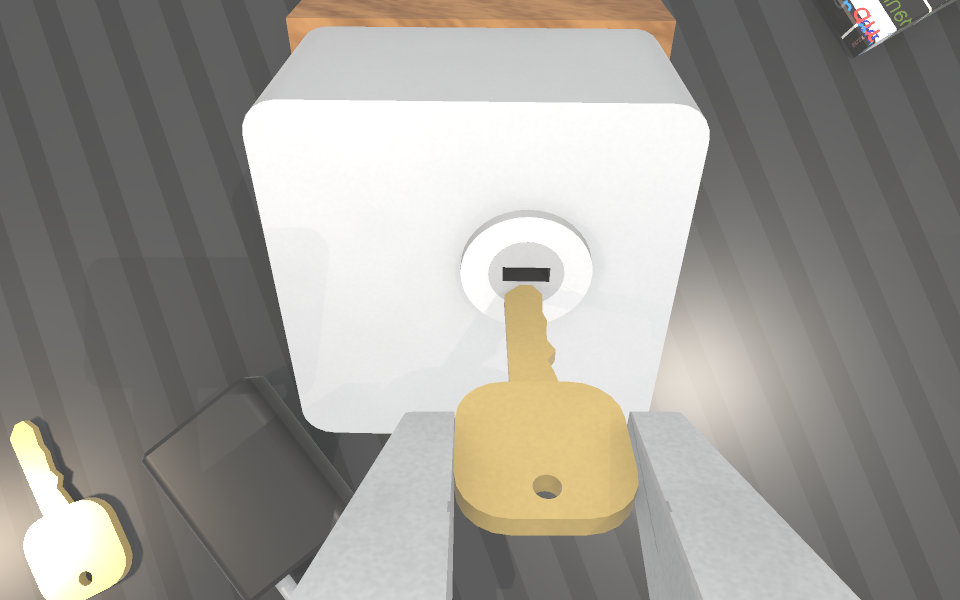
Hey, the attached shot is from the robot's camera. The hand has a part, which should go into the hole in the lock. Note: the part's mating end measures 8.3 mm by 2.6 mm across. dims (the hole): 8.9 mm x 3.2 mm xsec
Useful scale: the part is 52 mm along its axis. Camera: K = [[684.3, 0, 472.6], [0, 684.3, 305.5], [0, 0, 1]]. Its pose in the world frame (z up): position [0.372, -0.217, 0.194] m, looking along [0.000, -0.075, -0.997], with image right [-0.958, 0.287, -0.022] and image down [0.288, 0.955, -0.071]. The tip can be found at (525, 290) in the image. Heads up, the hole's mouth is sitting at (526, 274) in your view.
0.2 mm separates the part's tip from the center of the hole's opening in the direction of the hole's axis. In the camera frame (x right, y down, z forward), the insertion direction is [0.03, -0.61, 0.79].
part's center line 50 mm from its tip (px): (548, 512)
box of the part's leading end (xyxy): [518, 285, 532, 295]
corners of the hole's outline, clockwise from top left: (502, 267), (550, 267), (549, 281), (502, 281)
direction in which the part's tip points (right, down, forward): [0.00, -0.61, 0.79]
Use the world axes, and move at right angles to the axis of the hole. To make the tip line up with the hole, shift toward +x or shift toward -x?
-x
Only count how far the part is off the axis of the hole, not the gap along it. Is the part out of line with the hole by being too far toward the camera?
No
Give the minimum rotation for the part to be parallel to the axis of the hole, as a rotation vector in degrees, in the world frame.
[0, 1, -1]
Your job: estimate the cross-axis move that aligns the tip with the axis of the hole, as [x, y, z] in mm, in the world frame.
[-0.8, -2.6, 2.4]
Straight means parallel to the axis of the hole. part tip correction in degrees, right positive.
2
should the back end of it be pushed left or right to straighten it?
left
